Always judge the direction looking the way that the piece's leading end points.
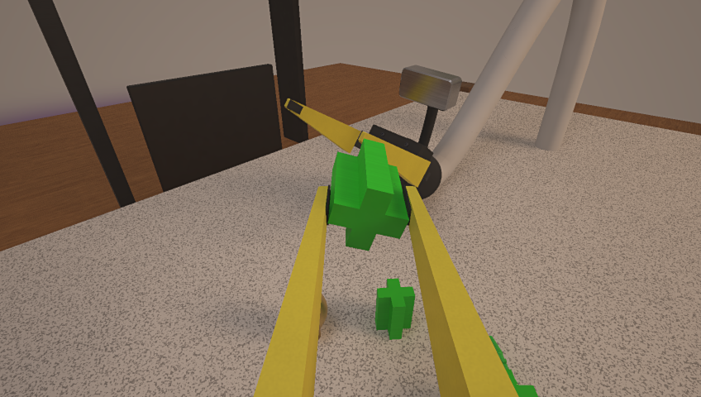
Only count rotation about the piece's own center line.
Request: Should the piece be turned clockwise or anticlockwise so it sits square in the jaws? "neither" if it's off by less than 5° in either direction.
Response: Anticlockwise
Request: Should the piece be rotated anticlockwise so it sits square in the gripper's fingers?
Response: Yes
